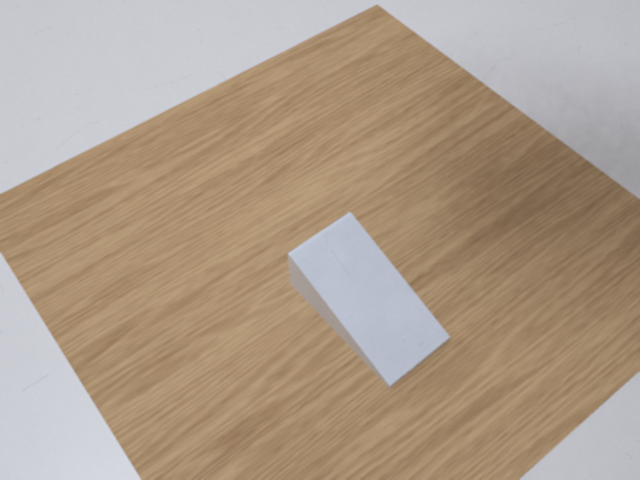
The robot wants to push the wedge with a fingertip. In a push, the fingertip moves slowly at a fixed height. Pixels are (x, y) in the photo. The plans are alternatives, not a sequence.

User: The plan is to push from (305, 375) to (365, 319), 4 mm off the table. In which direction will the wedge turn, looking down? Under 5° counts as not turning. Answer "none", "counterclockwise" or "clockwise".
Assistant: counterclockwise

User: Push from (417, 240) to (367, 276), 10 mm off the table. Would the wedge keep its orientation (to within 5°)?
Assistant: Yes

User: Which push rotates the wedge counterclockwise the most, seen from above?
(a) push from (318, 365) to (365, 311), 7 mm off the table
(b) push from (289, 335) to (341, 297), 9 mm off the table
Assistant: (a)

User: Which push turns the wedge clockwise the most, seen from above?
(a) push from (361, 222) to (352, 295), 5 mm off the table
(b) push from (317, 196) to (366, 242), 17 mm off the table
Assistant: (b)
